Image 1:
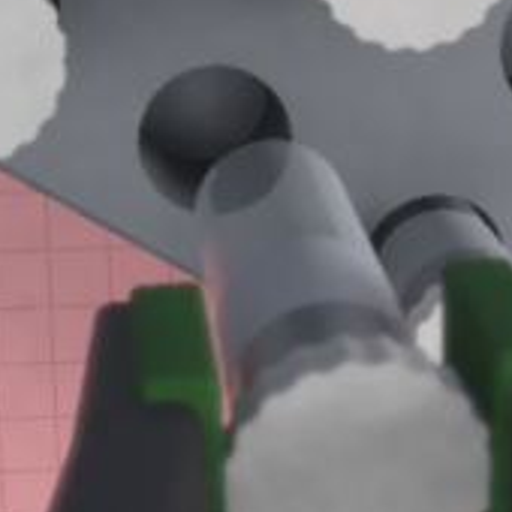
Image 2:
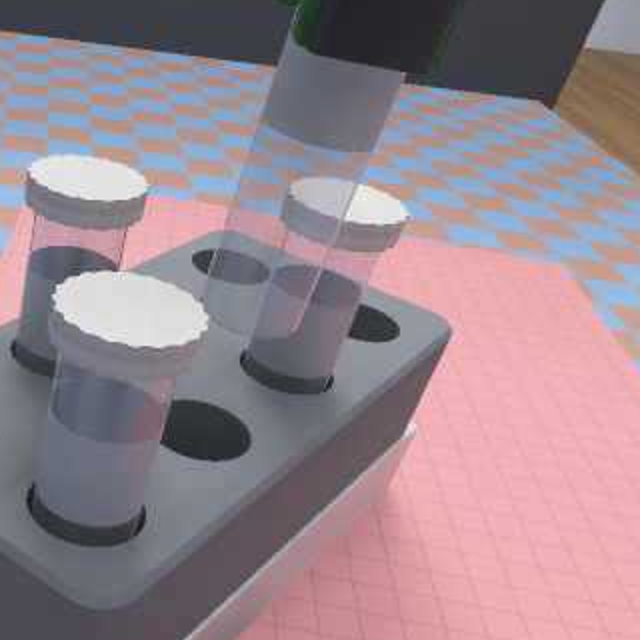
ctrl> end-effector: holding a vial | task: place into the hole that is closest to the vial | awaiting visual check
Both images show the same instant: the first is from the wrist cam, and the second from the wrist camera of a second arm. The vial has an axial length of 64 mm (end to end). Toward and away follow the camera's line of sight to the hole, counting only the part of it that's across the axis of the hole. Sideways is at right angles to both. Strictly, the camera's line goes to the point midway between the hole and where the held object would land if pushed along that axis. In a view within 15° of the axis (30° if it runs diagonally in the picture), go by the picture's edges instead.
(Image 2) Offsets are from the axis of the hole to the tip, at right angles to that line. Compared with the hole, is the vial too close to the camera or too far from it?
Too far

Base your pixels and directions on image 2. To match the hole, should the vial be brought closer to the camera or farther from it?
Closer

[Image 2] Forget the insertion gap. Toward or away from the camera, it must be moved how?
Toward the camera

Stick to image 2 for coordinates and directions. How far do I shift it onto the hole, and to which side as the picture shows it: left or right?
2.1 mm to the left

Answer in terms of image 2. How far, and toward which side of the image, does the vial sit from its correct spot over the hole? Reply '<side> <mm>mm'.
right 2.1mm

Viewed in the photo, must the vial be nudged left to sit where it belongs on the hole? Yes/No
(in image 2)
Yes

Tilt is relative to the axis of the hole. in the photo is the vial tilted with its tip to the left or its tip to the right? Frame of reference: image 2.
left
